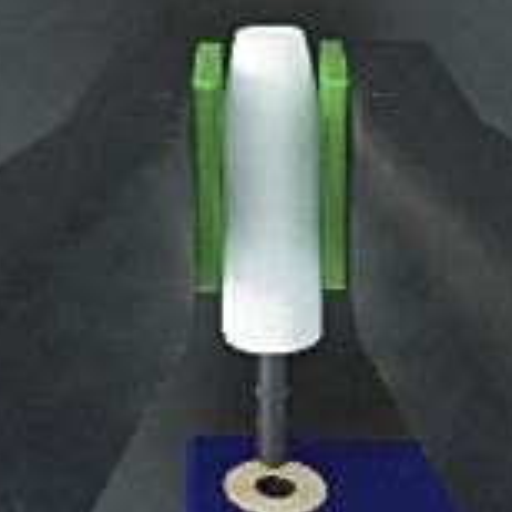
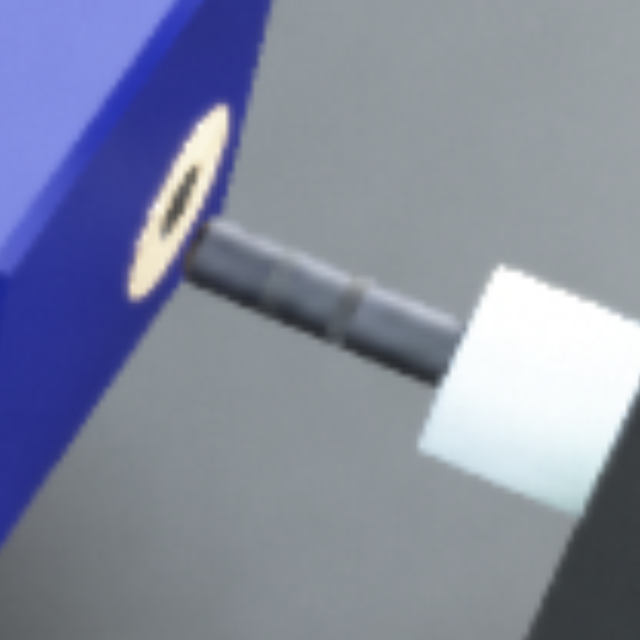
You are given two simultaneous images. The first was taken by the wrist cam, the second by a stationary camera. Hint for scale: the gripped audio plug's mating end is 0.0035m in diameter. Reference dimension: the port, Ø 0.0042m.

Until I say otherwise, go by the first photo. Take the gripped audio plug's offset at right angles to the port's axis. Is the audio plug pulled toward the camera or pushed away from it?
pushed

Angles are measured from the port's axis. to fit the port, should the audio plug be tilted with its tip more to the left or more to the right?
left

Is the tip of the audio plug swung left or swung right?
It's swung right.

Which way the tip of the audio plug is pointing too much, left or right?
It points too much to the right.

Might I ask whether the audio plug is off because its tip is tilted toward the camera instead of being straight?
Yes
